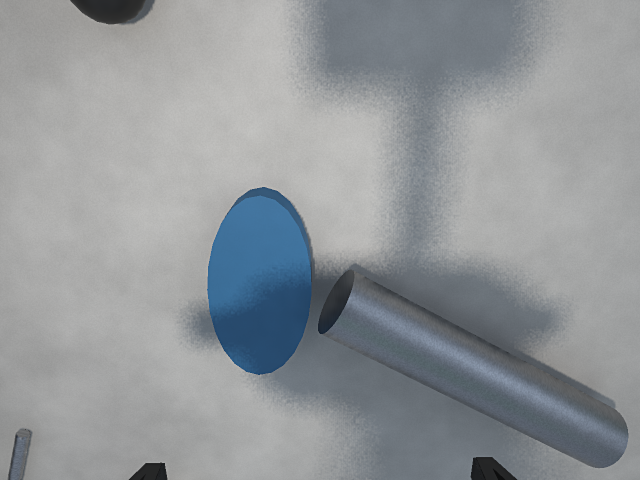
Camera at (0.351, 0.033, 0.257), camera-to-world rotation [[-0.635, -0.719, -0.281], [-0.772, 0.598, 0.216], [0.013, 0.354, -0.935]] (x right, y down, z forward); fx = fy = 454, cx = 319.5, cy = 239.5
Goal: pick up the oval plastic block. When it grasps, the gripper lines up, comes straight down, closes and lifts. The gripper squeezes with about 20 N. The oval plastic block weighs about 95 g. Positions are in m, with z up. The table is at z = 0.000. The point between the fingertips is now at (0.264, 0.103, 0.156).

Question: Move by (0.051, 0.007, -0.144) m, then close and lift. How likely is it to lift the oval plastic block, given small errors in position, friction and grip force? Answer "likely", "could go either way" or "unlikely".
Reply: could go either way
